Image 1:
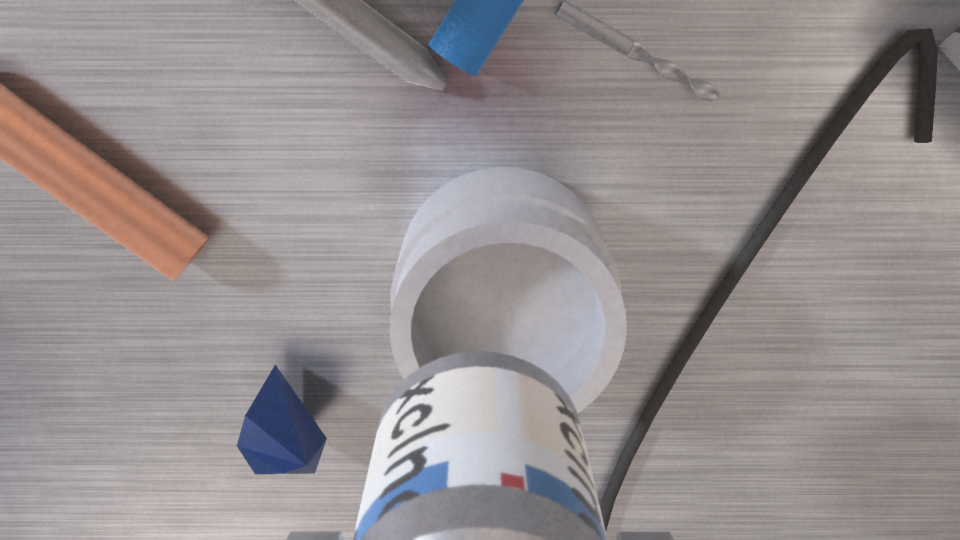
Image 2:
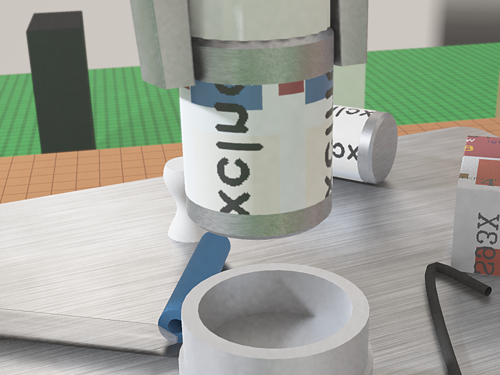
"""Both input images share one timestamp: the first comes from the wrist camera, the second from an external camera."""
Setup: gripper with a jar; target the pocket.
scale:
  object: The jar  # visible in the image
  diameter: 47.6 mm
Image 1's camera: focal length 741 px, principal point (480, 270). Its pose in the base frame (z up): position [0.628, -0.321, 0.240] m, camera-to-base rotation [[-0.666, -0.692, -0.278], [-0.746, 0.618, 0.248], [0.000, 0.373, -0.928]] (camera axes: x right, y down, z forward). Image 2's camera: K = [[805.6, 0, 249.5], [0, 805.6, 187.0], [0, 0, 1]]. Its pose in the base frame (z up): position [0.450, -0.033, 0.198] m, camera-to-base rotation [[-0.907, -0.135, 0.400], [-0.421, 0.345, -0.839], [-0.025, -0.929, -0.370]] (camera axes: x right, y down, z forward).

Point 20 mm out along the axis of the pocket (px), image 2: (274, 255)
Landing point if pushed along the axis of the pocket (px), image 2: (261, 319)
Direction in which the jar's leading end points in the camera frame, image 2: [0.03, 0.93, 0.36]
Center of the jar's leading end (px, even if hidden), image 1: (479, 437)

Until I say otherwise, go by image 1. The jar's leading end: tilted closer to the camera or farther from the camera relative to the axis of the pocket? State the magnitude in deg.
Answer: Farther, 1°
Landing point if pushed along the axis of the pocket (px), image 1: (479, 354)
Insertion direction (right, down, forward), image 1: [0.00, -0.37, 0.93]
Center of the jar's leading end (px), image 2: (259, 212)
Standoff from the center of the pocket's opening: 0.0407 m

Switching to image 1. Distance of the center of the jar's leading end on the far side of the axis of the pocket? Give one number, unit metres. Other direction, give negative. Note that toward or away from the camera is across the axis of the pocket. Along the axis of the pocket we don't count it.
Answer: +0.0061

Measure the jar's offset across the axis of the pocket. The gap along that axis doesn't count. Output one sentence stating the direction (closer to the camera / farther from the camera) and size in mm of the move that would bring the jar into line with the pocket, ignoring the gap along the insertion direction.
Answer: Move it 6.1 mm closer to the camera.
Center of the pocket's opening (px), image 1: (508, 334)

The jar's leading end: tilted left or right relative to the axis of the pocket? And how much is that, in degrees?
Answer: 0°
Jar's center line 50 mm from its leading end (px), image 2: (255, 61)
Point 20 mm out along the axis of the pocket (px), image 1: (510, 369)
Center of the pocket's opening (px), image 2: (274, 305)
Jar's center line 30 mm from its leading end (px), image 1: (479, 524)

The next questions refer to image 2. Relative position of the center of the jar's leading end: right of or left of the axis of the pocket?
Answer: Left

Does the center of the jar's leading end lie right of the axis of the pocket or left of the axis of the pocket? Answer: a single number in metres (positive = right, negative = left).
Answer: -0.0047
